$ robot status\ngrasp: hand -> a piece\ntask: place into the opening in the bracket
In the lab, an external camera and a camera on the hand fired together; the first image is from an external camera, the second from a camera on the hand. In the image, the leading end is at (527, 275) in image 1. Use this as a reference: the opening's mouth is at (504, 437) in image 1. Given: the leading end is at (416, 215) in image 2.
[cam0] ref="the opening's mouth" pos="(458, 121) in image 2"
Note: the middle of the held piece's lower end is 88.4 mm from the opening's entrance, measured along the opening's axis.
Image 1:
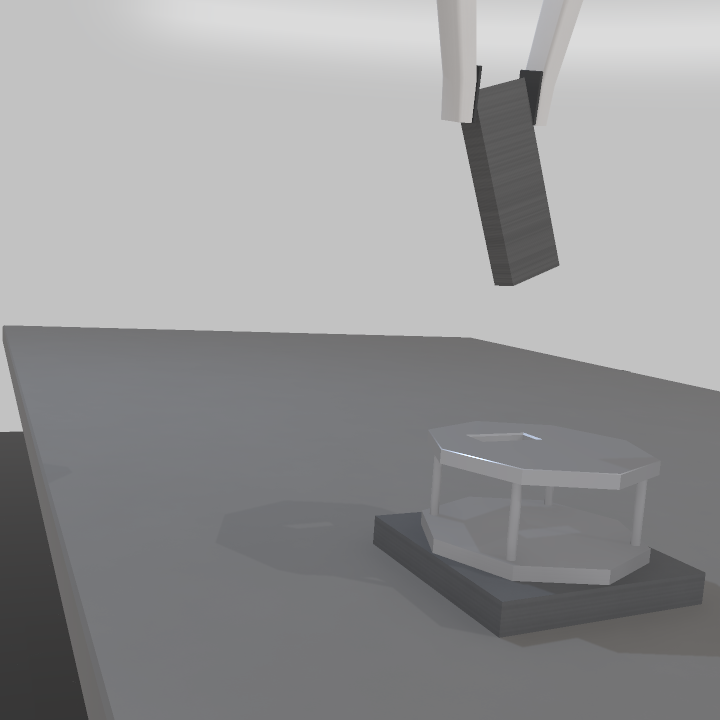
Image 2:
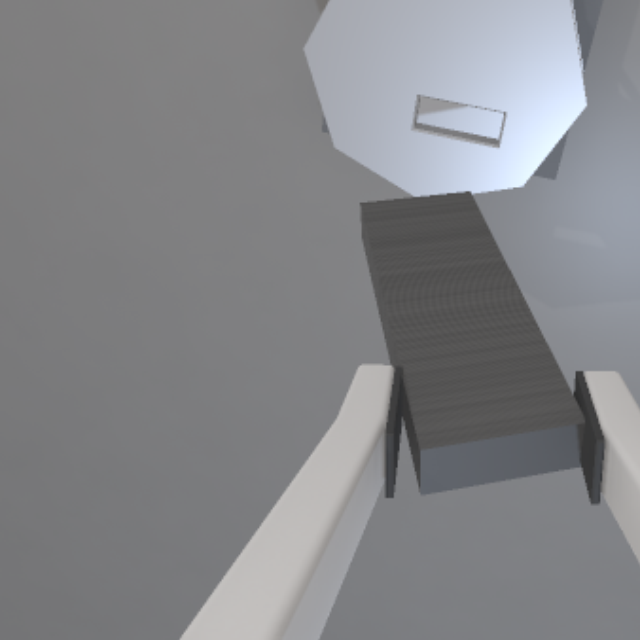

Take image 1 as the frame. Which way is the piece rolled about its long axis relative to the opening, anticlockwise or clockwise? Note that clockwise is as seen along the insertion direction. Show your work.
Across its leading end, its midline runs from (503, 285) to (549, 265)
Matched to the opening, that would run from (500, 285) to (553, 265)
So it's rolled about 9° anticlockwise
Final answer: Anticlockwise

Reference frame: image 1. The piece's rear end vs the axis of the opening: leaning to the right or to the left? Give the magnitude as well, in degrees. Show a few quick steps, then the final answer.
Leading end at (527, 275)
50 mm back along its center line: (509, 182)
If it were straight, that would be at (536, 180)
The difference has a component of 26.5 px to the left
At about 1.94 px/mm, that's 26.5 / 1.94 = 13.7 mm
Its rear end leans asin(13.7 / 50) = 16° that way, so its leading end points to the right
Final answer: 16° left

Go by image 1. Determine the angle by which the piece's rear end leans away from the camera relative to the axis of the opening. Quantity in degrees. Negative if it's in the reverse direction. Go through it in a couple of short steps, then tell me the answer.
If it were straight, the piece would be seen about 90° from end-on
It's seen about 77° from end-on
Its rear end leans 90 - 77 = 13° nearer to the camera, so its leading end points further from the camera
Final answer: -13
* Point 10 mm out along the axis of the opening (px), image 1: (505, 419)
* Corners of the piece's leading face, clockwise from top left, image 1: (494, 285), (540, 265), (559, 265), (513, 286)
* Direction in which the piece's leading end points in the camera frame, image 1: [0.24, 0.93, 0.27]
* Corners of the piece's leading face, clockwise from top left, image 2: (360, 202), (470, 191), (469, 226), (362, 239)
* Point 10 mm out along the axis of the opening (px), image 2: (455, 130)
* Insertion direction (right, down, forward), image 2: [0.15, -0.44, 0.88]
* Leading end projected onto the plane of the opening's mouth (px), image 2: (449, 115)
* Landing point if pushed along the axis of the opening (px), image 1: (512, 437)
